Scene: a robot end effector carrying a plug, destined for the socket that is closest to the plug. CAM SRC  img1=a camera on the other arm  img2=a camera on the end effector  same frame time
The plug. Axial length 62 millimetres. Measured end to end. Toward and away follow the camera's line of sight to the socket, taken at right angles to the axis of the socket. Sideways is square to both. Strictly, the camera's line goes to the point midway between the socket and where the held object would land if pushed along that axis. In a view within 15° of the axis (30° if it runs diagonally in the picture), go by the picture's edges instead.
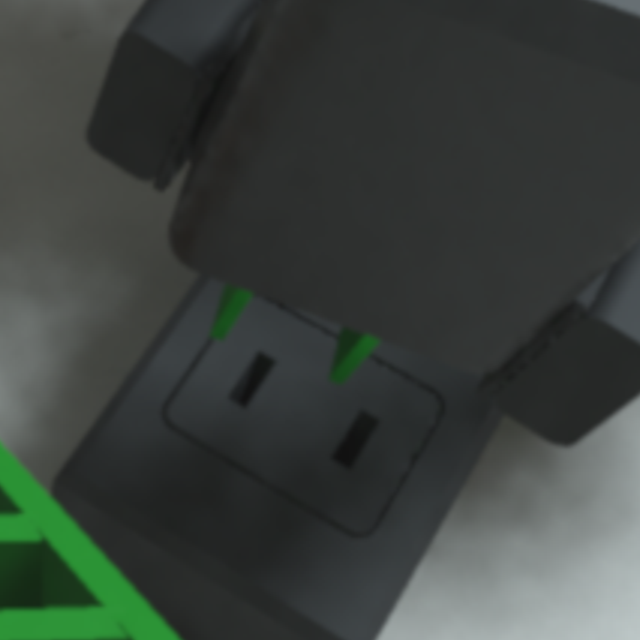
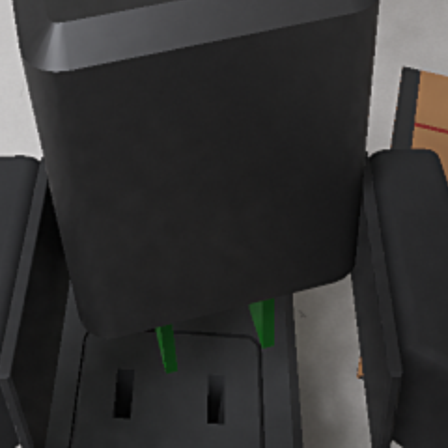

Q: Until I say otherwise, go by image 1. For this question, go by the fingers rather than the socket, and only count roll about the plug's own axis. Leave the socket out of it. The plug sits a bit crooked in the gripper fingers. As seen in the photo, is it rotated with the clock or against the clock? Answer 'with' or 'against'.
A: against
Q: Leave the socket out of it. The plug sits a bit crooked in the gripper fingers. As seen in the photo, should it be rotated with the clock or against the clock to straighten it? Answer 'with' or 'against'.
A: with
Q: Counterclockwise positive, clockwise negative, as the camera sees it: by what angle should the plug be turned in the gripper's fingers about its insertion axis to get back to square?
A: -15°
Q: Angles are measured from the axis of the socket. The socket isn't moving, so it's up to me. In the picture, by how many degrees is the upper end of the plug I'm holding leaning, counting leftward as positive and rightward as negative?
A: -7°
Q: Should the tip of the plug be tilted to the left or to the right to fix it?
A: The tip should be tilted to the right.
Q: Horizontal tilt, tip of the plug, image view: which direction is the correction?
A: Right
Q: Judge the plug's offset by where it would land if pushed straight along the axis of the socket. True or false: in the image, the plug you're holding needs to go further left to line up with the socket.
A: False
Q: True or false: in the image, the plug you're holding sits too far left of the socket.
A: True
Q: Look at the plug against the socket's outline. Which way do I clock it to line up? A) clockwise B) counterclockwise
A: A
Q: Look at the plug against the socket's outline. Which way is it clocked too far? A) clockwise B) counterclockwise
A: B
